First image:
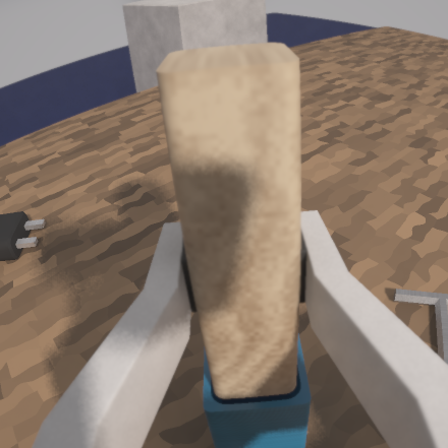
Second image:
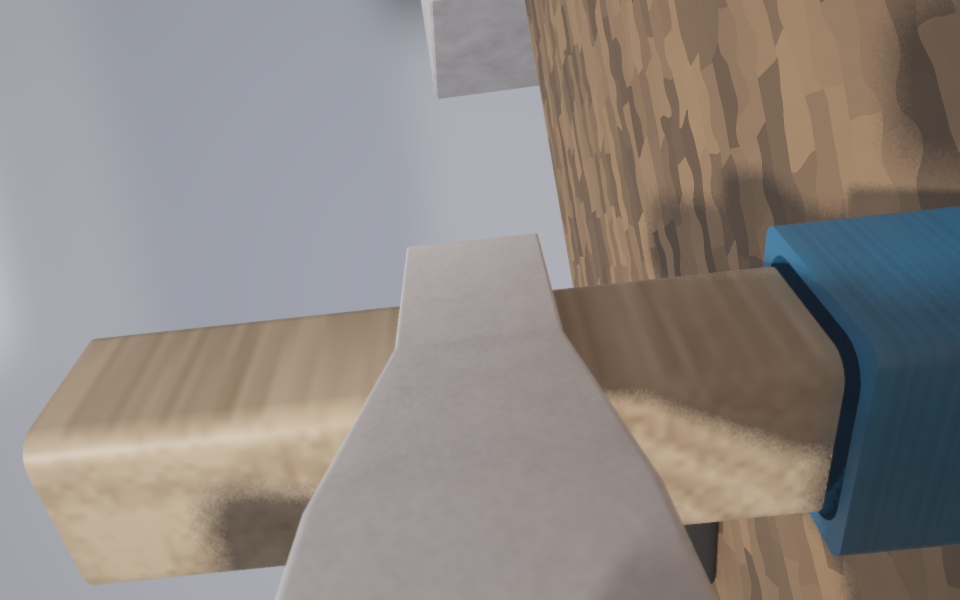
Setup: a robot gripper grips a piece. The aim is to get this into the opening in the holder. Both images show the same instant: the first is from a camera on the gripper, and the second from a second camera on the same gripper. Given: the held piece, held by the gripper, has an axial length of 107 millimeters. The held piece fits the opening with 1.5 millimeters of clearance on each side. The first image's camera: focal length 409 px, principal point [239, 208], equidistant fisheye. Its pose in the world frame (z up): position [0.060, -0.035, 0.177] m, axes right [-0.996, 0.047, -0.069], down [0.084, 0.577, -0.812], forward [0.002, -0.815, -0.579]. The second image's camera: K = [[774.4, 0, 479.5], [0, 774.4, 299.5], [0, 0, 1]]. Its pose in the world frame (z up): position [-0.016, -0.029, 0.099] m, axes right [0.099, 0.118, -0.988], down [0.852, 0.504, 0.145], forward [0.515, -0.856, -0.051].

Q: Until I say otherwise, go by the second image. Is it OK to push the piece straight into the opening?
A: Yes. It's lined up and straight, so slide it straight in.
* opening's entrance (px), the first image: [254, 366]
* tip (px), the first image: [253, 364]
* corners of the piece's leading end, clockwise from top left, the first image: [213, 337], [287, 331], [297, 392], [213, 399]
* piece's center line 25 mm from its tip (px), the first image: [249, 318]
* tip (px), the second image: [791, 384]
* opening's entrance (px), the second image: [800, 383]
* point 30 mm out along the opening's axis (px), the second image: [603, 404]
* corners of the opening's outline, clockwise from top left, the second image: [772, 242], [867, 358], [832, 538], [755, 400]
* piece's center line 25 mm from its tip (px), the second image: [627, 402]
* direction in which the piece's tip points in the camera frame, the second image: [0.99, -0.11, -0.01]
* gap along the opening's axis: 0.12 cm
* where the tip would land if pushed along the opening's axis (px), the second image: [800, 384]
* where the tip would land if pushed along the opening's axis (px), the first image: [253, 366]
